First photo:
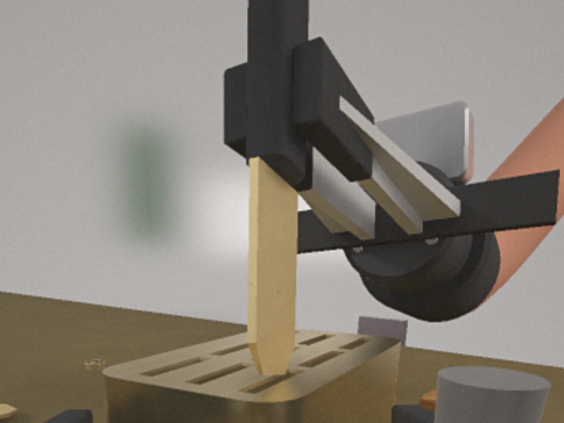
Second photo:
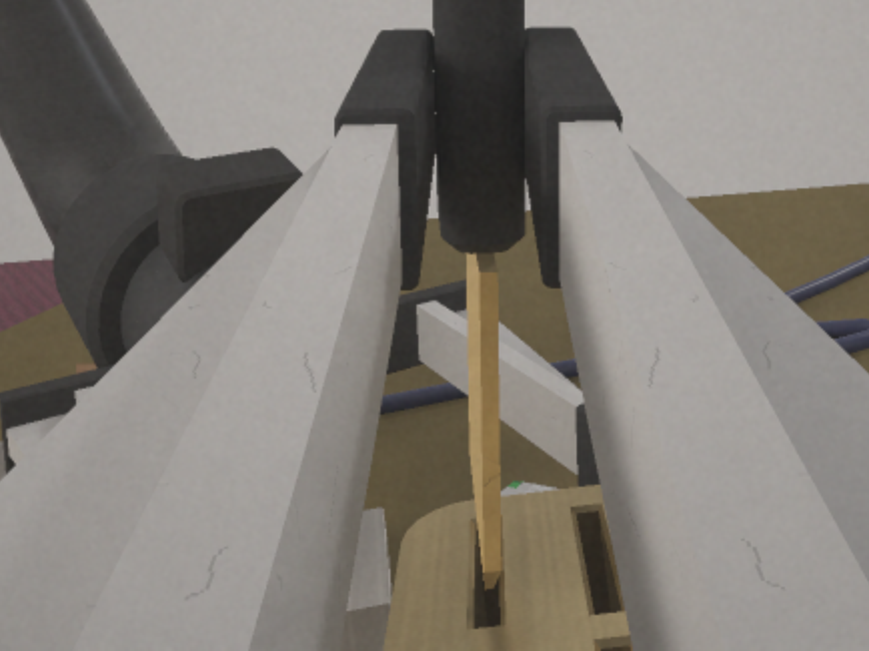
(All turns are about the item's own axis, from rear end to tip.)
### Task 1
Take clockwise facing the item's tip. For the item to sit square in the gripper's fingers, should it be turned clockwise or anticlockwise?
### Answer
anticlockwise
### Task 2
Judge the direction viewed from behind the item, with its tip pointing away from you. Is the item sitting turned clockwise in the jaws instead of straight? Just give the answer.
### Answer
no
